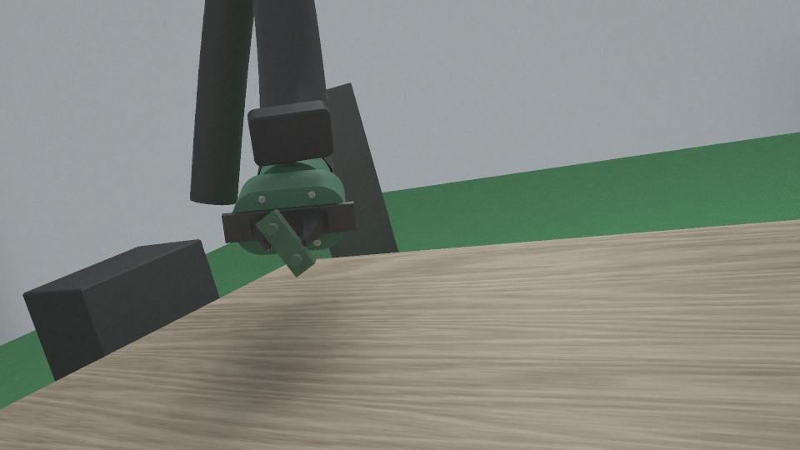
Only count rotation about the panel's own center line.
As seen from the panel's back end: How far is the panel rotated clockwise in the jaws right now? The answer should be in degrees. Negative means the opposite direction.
31.6
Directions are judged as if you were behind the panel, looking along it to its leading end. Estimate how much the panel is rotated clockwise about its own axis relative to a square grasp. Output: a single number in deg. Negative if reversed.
31.6
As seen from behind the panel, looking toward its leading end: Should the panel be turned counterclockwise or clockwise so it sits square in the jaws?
Counterclockwise
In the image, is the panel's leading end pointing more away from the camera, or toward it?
Toward
